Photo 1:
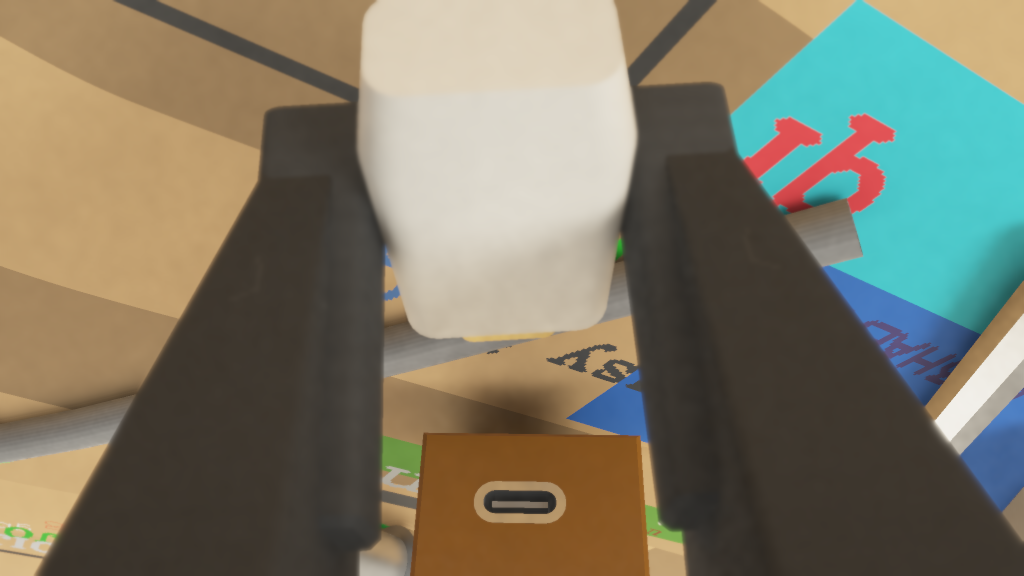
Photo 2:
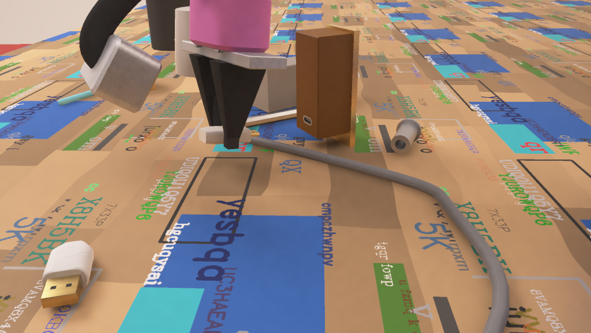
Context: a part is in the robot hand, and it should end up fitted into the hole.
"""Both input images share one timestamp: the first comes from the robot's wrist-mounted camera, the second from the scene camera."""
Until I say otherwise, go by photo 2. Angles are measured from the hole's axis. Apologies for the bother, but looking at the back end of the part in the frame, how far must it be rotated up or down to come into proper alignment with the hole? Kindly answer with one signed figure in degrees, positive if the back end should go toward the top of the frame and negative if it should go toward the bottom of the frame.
-8°
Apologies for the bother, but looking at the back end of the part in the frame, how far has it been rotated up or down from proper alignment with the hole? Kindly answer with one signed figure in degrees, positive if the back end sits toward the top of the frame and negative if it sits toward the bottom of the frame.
+8°
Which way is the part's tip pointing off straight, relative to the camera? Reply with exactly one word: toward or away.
away
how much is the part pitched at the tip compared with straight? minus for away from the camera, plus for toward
-3°
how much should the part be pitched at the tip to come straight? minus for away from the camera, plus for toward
+3°
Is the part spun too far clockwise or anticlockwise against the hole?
anticlockwise
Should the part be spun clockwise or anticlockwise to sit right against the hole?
clockwise
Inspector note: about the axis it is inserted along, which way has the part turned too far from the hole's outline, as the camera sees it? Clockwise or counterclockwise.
counterclockwise
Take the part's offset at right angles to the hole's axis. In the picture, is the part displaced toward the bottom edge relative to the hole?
Yes
